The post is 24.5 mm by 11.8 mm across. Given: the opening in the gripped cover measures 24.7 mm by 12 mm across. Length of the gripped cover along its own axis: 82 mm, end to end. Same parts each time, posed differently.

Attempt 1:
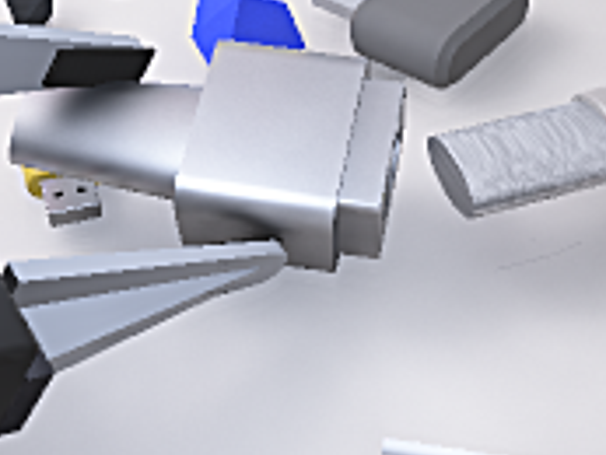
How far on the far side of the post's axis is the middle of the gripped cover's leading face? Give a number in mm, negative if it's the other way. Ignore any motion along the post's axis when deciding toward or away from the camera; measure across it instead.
+6
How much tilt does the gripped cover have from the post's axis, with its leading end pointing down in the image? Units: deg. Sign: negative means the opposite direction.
+22.2
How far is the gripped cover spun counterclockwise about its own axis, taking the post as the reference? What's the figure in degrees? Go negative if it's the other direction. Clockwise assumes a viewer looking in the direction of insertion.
-15.2
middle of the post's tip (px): (450, 177)

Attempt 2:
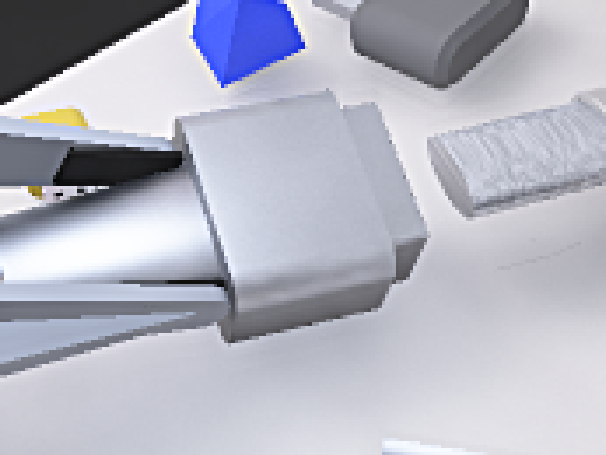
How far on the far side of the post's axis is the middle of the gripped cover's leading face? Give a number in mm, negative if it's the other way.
+3
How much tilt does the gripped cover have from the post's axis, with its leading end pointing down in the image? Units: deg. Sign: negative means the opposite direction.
+2.4
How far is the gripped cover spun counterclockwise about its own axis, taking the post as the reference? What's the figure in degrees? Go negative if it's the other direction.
-19.2
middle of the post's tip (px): (450, 177)

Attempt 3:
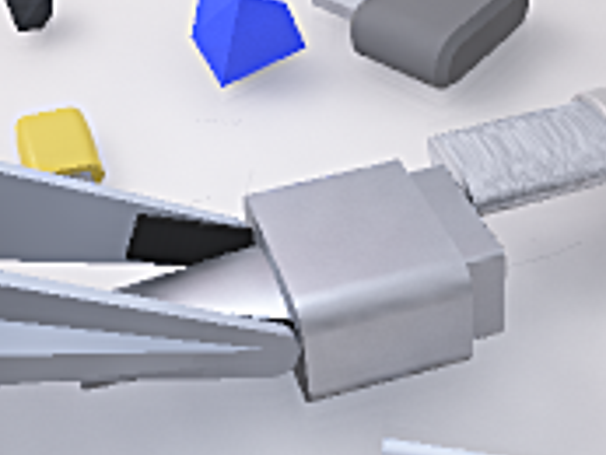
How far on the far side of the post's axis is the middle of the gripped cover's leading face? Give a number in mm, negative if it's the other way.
-12
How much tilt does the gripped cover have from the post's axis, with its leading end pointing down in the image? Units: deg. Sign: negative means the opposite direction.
+0.8
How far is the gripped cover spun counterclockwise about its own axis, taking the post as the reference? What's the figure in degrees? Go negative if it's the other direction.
+8.5
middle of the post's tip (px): (450, 177)
